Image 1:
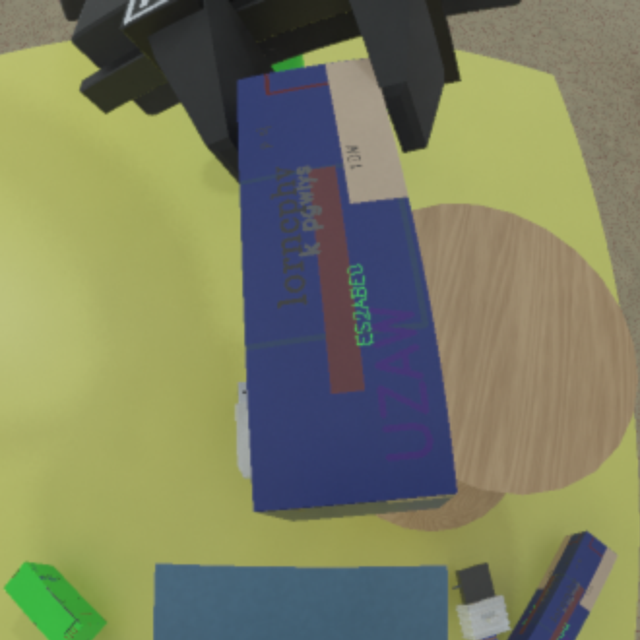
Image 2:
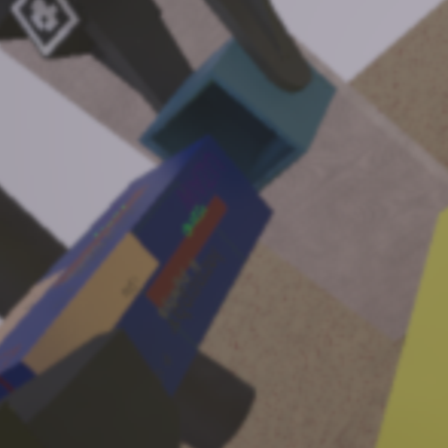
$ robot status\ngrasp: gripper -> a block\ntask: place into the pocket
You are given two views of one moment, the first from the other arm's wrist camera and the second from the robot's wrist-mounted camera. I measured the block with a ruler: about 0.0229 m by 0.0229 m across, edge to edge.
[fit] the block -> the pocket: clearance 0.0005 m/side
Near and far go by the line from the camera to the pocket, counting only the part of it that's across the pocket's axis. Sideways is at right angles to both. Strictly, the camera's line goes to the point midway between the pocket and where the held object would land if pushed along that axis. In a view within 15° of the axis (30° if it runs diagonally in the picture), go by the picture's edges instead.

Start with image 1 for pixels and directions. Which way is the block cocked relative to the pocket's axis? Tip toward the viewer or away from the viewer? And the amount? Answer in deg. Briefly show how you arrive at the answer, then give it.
Tip at (360, 510)
50 mm back along its center line: (327, 197)
If it were straight, that would be at (348, 210)
The difference has a component of 14.1 px toward the viewer
At about 3.92 px/mm, that's 14.1 / 3.92 = 3.6 mm
Its back end leans asin(3.6 / 50) = 4° that way, so its tip points away from the viewer
Answer: 4° away

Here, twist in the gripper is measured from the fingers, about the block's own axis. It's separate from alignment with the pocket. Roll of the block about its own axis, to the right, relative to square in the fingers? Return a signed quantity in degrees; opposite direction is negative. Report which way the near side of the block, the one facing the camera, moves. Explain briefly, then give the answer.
Across its tip, its midline runs from (276, 517) to (447, 502)
Square in the fingers, that would run from (281, 518) to (447, 501)
So it's rolled about 11° to the right
Answer: +11

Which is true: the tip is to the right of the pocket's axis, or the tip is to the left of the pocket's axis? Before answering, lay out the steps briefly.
Tip at (360, 510), pocket at (301, 571)
Gap along the axis ≈ 8.1 mm
Pushed straight in, it lands at (361, 572)
Its miss has a component of 60.3 px to the right
Scale that way ≈ 7.99 px/mm
Offset = 60.3 / 7.99 = 7.5 mm
Answer: Right

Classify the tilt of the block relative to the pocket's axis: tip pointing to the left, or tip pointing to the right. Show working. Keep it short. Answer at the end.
Tip at (360, 510)
50 mm back along its center line: (327, 197)
If it were straight, that would be at (348, 210)
The difference has a component of 21.6 px to the left
At about 6.06 px/mm, that's 21.6 / 6.06 = 3.6 mm
Its back end leans asin(3.6 / 50) = 4° that way, so its tip points to the right
Answer: Right

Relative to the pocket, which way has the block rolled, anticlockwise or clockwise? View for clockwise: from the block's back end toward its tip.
Clockwise

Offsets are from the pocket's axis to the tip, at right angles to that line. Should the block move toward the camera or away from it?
toward

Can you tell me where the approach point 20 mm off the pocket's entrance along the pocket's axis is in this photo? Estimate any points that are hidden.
(302, 413)

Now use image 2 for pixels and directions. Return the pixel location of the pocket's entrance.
(222, 146)

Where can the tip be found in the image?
(203, 196)

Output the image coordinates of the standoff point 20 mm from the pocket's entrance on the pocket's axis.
(189, 197)

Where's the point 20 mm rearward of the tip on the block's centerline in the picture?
(168, 245)

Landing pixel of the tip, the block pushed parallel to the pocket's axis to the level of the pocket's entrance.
(216, 176)

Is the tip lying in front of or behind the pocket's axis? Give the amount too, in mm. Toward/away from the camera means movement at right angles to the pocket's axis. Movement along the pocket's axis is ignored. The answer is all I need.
8.6 mm behind

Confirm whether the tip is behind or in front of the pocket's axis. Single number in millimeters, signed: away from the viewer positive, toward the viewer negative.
+8.6
